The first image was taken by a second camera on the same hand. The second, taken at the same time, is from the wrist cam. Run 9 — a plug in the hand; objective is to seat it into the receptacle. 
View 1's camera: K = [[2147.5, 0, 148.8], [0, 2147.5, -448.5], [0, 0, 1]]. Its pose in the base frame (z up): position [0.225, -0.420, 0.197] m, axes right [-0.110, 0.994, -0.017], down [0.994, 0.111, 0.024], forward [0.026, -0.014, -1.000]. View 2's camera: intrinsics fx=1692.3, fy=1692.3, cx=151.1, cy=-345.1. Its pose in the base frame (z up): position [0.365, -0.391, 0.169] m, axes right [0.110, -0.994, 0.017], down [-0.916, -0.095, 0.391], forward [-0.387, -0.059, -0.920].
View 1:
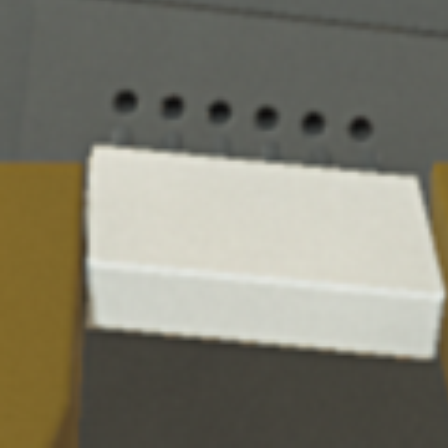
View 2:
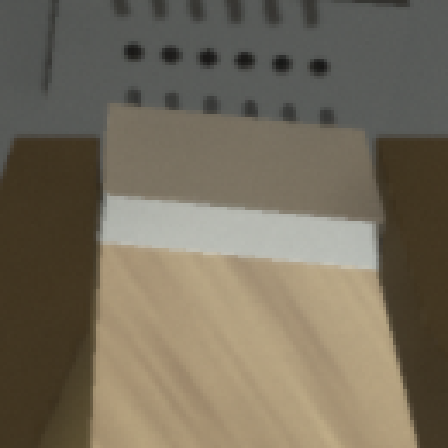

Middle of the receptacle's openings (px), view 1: [243, 117]
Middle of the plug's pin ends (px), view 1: [246, 146]
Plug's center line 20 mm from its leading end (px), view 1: [262, 303]
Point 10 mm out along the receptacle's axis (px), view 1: [247, 158]
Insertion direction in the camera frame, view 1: [0.02, -0.02, 1.00]
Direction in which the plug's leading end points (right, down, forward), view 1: [0.00, -0.21, 0.98]
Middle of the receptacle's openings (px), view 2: [226, 59]
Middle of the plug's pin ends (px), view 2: [230, 105]
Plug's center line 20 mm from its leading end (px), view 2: [241, 224]
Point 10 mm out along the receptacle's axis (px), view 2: [232, 129]
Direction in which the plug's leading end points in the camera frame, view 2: [0.00, -0.21, 0.98]
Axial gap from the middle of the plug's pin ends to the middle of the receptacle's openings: 6.8 mm
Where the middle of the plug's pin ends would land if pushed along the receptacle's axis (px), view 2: [226, 58]
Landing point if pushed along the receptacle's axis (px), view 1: [243, 118]
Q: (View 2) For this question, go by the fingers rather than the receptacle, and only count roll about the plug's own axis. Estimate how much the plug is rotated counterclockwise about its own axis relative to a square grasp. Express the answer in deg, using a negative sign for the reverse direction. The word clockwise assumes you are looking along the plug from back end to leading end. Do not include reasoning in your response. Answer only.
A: -6.3
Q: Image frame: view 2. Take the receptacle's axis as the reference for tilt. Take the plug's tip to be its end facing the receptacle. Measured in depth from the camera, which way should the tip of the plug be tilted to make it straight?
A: Toward the camera
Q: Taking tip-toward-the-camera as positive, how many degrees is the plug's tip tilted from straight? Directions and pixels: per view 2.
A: -11.0 degrees
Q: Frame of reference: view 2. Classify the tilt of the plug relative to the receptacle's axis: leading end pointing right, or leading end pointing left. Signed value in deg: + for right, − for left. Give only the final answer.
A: 0.2
